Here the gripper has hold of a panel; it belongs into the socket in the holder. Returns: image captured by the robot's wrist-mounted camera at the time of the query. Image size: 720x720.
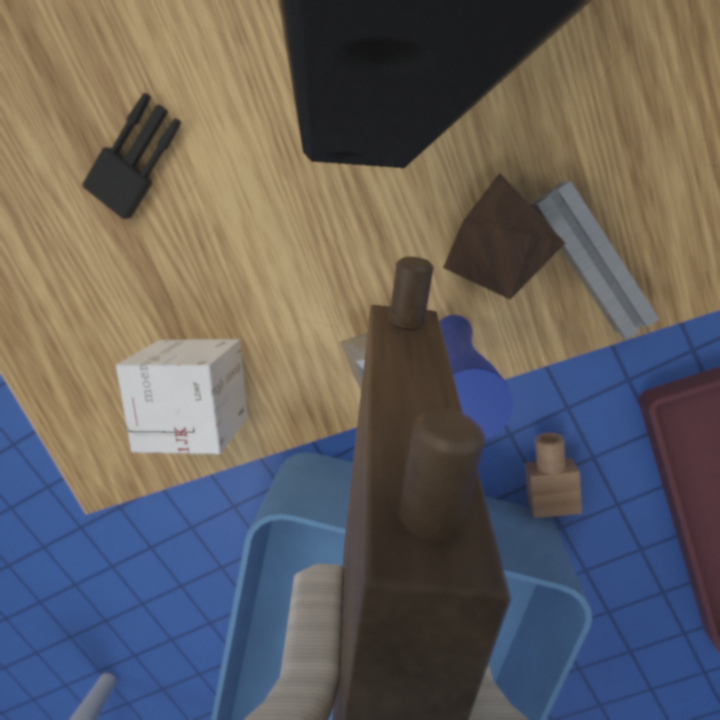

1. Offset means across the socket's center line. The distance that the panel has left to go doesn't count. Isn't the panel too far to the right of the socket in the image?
Yes
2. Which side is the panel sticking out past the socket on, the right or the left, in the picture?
right
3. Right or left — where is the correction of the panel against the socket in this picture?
Left
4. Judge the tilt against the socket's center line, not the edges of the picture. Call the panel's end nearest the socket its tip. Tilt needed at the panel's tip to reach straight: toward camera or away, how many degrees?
Away, 16°
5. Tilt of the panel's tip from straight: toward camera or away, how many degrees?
Toward, 16°
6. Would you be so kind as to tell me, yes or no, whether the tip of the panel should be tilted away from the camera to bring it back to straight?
Yes
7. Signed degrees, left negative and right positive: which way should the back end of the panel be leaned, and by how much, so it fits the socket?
+3°
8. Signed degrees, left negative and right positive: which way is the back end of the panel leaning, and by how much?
-3°
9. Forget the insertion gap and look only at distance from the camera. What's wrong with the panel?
Too close to the camera.
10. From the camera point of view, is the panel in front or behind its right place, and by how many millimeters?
In front, 1.6 mm
